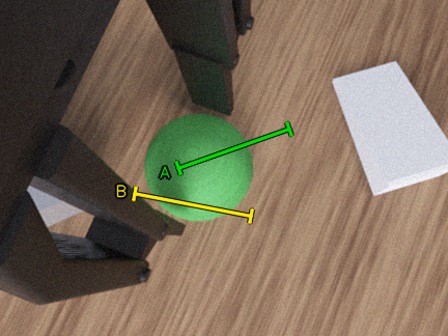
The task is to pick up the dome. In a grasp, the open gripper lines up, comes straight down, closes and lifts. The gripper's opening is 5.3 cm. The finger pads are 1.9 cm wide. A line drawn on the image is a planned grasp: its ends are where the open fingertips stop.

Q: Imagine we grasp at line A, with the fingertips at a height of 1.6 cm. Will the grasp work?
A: No
